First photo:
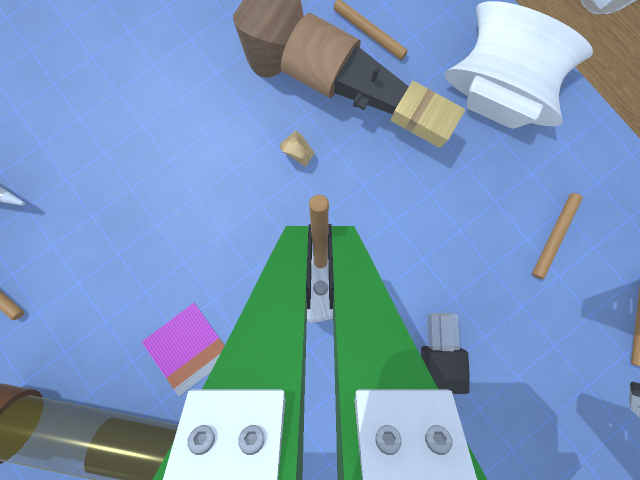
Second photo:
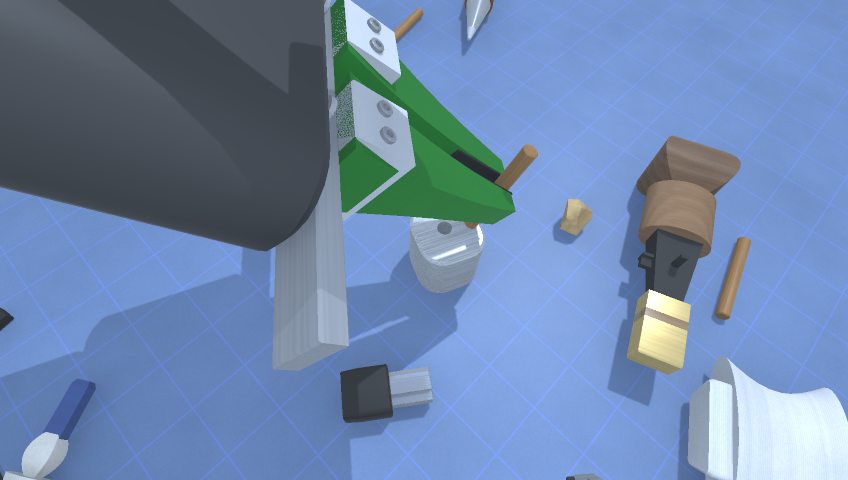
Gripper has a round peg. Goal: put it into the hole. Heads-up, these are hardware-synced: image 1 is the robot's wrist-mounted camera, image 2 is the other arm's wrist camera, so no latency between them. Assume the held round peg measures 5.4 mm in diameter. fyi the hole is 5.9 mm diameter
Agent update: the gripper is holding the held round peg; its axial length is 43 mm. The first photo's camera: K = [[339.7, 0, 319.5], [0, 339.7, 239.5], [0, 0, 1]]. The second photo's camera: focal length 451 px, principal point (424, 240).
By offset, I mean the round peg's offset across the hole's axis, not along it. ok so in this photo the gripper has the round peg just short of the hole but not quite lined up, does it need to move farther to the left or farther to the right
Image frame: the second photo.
farther to the left
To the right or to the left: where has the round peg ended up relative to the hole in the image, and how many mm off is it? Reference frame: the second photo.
To the right, 9.3 mm
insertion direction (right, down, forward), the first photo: [0.00, 0.10, 0.99]
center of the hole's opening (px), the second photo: (444, 227)
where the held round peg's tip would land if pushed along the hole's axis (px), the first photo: (320, 262)
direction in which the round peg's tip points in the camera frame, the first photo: [0.01, 0.43, 0.90]
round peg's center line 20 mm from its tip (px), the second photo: (495, 193)
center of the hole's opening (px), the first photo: (320, 288)
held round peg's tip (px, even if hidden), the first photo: (320, 262)
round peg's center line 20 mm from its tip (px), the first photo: (320, 239)
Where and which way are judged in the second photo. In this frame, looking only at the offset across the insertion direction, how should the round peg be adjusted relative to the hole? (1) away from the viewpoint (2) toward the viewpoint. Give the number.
2
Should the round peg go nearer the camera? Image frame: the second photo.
Yes
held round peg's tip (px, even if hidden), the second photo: (469, 223)
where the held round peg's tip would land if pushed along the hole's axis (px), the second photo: (469, 225)
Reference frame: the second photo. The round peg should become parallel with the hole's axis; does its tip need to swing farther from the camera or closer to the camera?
farther
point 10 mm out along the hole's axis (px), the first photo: (320, 289)
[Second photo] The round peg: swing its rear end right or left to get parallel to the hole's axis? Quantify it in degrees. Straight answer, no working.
19° left
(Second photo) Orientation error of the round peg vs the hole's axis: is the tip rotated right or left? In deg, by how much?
19° left
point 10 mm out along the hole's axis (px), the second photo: (446, 214)
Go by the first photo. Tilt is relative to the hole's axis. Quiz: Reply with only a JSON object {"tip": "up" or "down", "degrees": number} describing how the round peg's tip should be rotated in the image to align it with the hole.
{"tip": "up", "degrees": 20}
